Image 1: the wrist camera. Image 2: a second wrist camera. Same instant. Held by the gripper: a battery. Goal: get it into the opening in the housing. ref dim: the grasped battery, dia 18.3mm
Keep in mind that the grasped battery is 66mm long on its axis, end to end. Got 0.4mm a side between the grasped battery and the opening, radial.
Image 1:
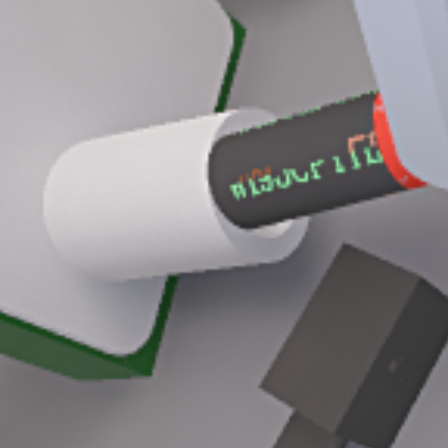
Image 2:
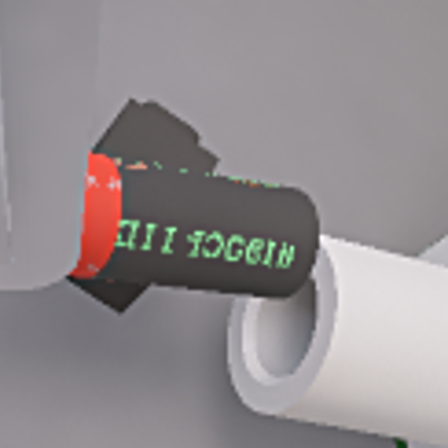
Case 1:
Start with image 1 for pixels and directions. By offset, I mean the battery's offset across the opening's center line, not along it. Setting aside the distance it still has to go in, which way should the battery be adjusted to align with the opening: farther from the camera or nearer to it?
Farther

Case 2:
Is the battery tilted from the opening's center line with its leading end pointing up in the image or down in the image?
down

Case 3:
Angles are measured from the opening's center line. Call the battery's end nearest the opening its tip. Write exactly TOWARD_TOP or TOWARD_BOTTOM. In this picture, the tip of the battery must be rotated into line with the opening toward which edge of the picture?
TOWARD_TOP

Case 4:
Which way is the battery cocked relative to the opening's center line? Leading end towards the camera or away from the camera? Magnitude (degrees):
4° towards

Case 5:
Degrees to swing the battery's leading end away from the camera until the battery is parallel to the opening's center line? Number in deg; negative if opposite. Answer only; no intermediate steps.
4

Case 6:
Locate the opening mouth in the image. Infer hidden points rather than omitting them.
[263, 184]

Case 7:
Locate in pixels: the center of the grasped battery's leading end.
[239, 182]

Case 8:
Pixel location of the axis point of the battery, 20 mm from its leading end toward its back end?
[329, 157]

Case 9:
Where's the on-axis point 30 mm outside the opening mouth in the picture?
[388, 164]

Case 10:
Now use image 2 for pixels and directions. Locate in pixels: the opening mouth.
[277, 321]

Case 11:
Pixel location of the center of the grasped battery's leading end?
[285, 243]

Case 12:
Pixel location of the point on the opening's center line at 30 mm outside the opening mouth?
[121, 286]

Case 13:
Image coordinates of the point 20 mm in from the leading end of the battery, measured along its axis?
[179, 228]

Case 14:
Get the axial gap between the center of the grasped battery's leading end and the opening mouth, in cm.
0.60

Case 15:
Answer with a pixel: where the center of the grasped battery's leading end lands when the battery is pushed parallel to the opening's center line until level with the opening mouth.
[316, 251]

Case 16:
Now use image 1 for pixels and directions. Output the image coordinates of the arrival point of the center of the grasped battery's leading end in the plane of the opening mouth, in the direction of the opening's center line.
[215, 187]
